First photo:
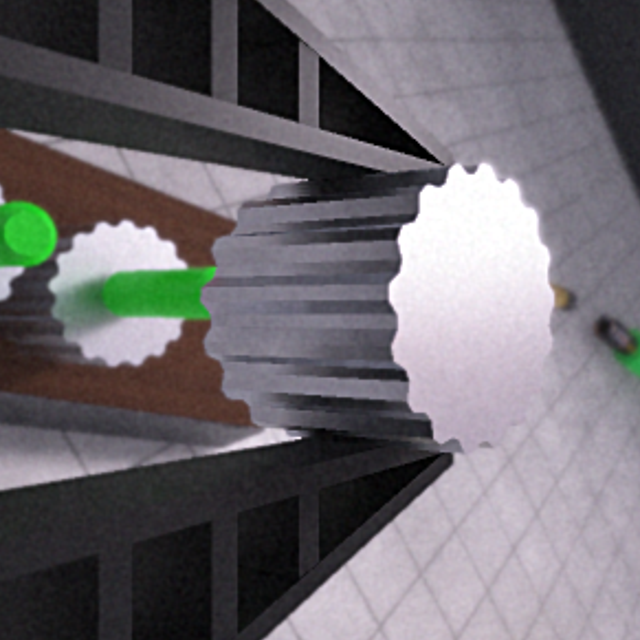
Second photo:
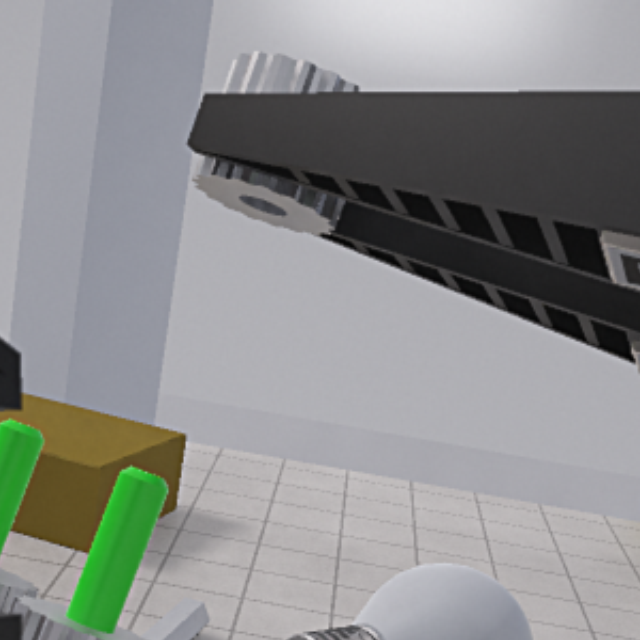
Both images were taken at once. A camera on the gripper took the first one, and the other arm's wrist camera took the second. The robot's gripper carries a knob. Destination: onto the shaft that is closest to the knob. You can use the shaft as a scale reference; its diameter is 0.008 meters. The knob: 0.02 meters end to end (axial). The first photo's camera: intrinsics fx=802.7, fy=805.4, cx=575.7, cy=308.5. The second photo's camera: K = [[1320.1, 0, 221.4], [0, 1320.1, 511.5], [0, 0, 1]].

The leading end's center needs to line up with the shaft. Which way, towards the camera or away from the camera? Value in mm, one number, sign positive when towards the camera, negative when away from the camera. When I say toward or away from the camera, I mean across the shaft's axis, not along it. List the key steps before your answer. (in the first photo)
The first photo: leading end at (310, 309), shaft at (27, 233)
The second photo: leading end at (263, 205), shaft at (147, 472)
Let g be the gap along the axis, d the offset away from the first photo's camera, and s the offset downward in the first photo
s ≈ 9.1 mm
In the first photo it looks 21.5 mm out along the axis: 0.45 g + 0.89 d - 0.08 s = 21.5
In the second photo it looks 46.8 mm out along the axis: 1.0 g = 46.8
Solving: g = 46.8 mm, d = 1.3 mm
Final answer: 1.3
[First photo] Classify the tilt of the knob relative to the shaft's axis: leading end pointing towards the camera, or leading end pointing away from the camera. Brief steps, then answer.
If it were straight, the knob would be seen about 42° from end-on
It's seen about 44° from end-on
Its rear end leans 44 - 42 = 2° away from the camera, so its leading end points towards the camera
Final answer: Towards
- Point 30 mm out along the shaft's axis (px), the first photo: (181, 222)
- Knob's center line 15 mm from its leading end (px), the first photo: (435, 309)
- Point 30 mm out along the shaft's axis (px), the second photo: (217, 291)
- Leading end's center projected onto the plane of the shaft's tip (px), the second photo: (158, 476)
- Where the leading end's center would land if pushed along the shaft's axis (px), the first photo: (46, 307)
